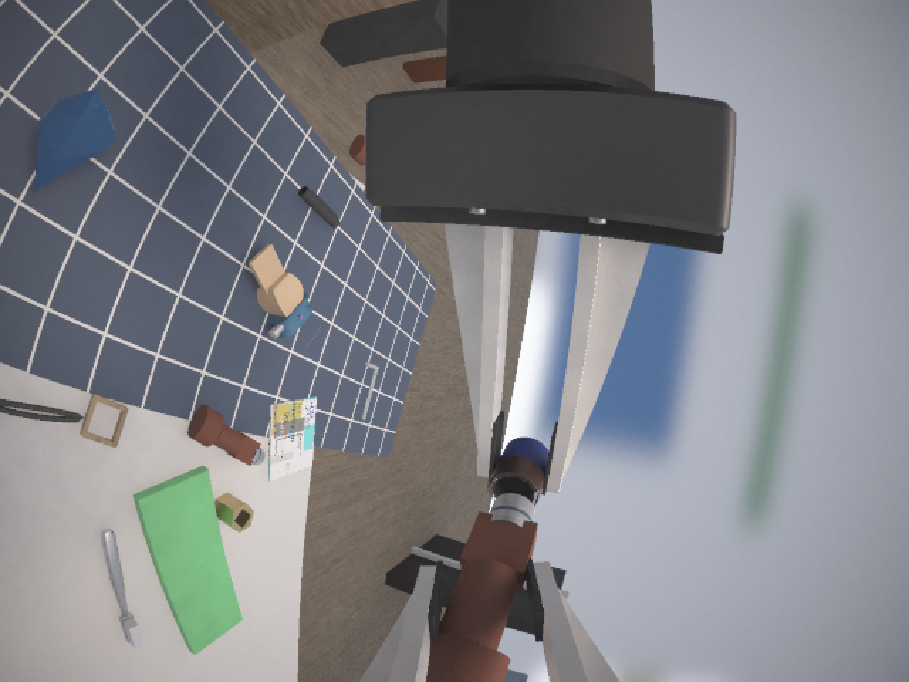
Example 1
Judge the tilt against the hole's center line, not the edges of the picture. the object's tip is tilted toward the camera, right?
yes
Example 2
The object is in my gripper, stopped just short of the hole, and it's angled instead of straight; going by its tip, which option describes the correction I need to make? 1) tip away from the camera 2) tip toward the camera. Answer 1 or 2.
1
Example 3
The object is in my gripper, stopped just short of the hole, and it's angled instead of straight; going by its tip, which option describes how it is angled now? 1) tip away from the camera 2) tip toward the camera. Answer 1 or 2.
2
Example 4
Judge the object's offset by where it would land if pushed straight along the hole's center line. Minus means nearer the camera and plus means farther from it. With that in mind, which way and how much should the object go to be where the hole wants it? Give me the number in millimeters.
+4.3 mm
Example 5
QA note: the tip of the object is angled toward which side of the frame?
Left
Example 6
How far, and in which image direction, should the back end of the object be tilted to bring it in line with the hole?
3° to the left
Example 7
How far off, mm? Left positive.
-2.6 mm
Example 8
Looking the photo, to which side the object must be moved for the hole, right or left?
Left
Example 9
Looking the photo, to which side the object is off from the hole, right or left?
Right
